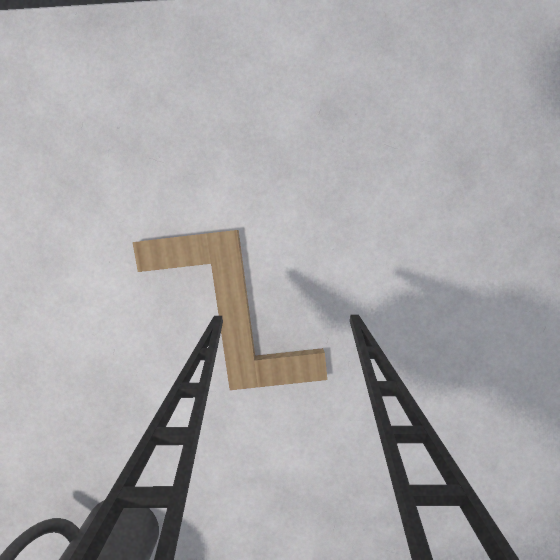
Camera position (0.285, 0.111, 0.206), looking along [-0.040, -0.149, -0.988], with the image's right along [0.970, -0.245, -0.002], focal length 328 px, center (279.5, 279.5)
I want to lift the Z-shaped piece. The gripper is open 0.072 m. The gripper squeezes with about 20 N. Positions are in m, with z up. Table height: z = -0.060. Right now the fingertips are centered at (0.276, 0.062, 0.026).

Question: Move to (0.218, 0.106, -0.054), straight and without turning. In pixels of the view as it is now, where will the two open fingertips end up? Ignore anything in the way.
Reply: (154, 256) and (245, 255)

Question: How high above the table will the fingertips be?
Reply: 0.006 m

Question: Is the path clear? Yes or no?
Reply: No

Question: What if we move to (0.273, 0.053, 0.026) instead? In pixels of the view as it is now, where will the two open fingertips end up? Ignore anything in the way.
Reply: (222, 333) and (349, 332)

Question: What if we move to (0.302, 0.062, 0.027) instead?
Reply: (267, 308) and (396, 307)
